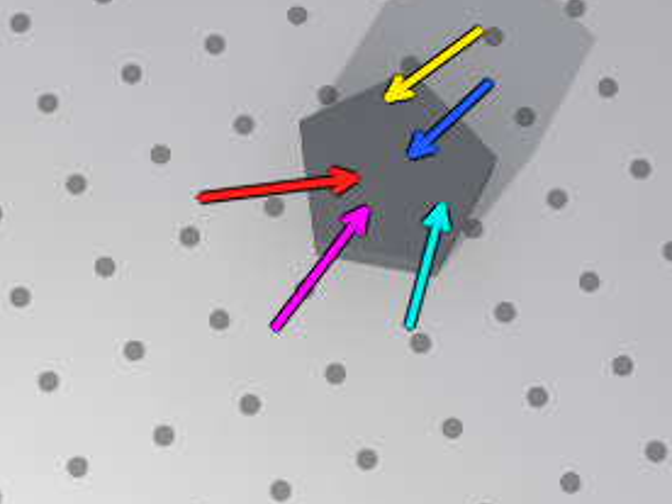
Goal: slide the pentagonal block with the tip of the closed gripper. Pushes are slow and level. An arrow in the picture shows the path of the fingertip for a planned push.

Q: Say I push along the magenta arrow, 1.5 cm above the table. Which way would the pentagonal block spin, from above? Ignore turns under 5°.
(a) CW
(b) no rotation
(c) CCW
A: b
